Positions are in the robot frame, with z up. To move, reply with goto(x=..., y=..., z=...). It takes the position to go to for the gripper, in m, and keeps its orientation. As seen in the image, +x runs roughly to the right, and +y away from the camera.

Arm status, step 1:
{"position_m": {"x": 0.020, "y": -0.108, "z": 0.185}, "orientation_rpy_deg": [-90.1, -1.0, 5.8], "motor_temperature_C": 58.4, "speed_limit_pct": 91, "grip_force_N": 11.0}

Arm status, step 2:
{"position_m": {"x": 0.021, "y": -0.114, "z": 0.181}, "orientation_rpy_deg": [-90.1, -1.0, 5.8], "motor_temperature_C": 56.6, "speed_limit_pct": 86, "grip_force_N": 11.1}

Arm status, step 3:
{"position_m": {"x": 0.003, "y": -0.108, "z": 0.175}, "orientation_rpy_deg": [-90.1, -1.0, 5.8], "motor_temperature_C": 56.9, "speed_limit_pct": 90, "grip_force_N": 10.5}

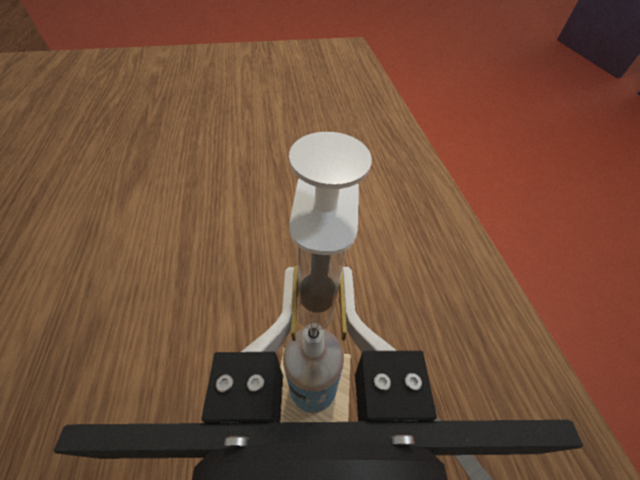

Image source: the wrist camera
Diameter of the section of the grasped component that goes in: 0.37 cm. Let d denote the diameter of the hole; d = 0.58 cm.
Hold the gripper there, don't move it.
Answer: goto(x=0.003, y=-0.108, z=0.175)

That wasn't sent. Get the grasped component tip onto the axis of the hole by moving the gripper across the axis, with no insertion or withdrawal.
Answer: goto(x=0.003, y=-0.107, z=0.175)
